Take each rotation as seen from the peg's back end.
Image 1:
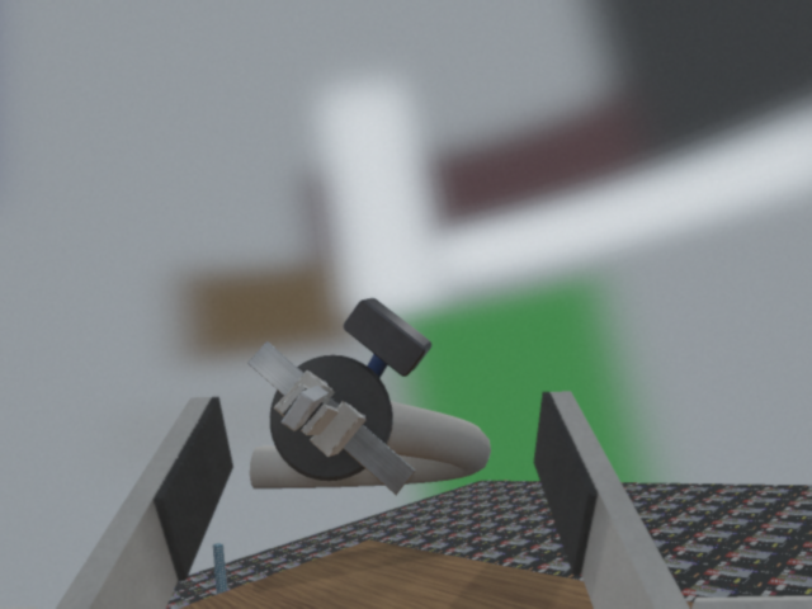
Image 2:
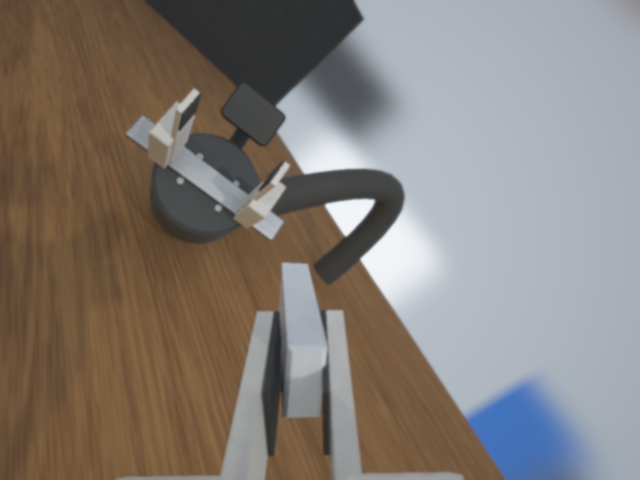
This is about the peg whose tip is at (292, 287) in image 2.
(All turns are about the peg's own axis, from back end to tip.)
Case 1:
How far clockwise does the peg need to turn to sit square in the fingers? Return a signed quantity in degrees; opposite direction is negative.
-6
